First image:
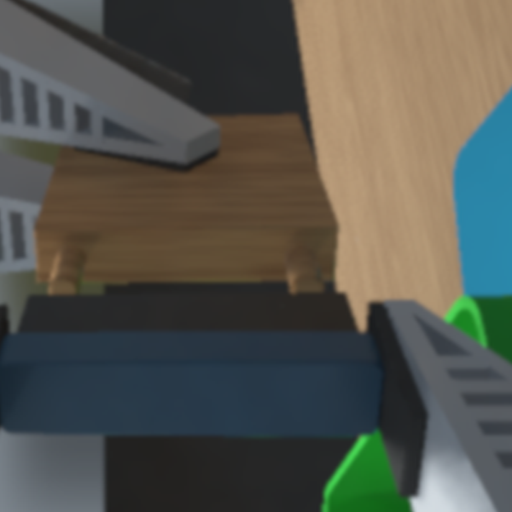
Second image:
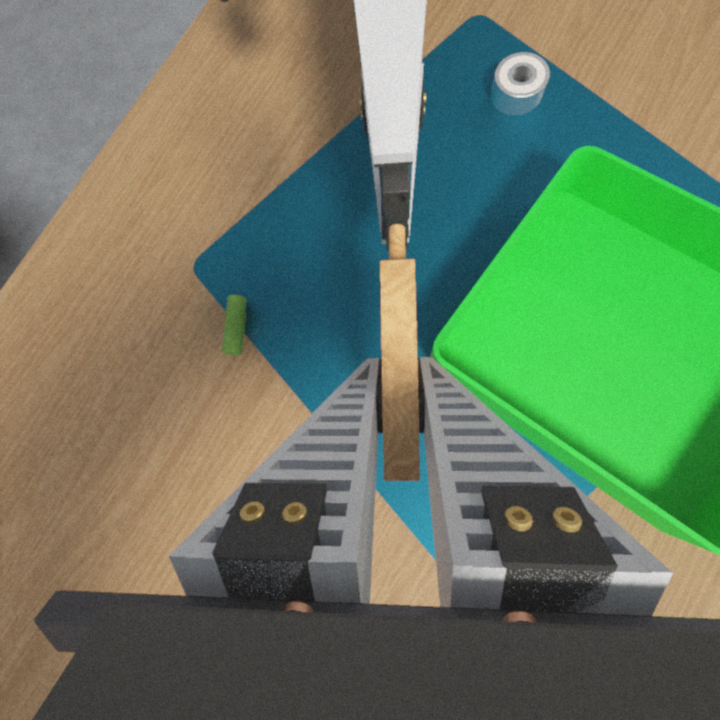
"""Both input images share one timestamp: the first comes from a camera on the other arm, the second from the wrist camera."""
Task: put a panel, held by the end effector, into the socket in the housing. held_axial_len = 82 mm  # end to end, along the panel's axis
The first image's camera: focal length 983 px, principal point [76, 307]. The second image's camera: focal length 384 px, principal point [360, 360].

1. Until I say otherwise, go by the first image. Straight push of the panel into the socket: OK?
Yes. It's lined up and straight, so guide it straight in.
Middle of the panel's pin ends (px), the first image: [184, 290]
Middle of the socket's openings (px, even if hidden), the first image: [184, 318]
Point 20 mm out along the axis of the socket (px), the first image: [183, 265]
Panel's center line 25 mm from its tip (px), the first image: [183, 231]
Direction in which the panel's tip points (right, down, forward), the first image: [-0.09, 0.46, -0.88]
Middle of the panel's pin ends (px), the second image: [397, 250]
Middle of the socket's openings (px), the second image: [396, 226]
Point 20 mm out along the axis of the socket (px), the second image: [397, 275]
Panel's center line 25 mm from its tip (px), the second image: [398, 313]
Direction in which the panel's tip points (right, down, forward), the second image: [-0.01, -0.99, 0.12]
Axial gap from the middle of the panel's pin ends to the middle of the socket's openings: 9.9 mm
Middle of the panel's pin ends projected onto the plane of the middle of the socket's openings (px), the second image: [396, 226]
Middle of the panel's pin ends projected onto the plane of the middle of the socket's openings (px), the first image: [184, 318]
